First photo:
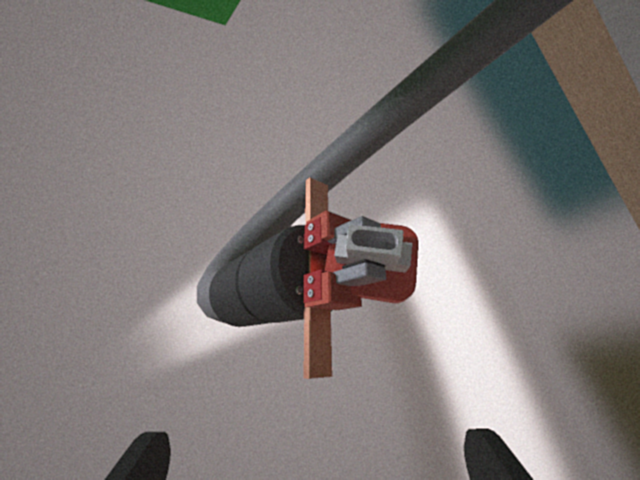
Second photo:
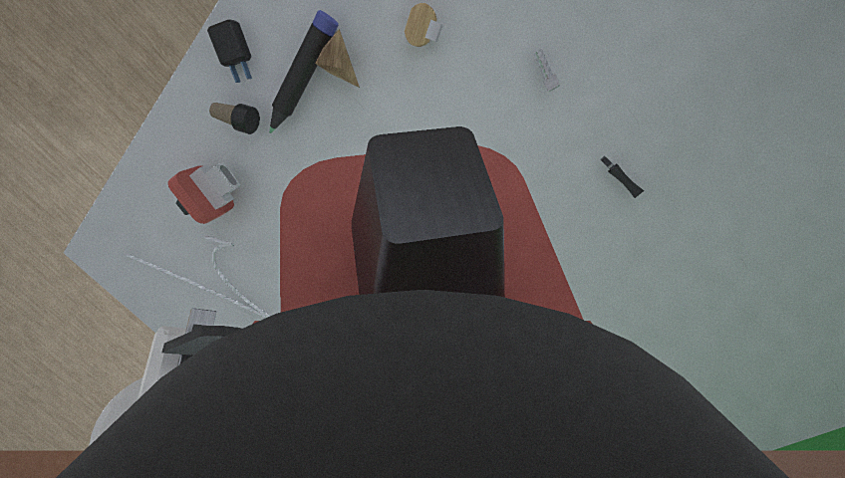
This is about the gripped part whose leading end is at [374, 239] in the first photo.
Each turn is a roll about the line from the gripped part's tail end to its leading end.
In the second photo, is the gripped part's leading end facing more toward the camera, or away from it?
Away
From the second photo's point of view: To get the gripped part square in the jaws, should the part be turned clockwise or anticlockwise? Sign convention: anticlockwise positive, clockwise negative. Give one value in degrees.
-11
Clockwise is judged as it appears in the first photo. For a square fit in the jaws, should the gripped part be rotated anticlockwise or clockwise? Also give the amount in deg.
Anticlockwise, 11 deg
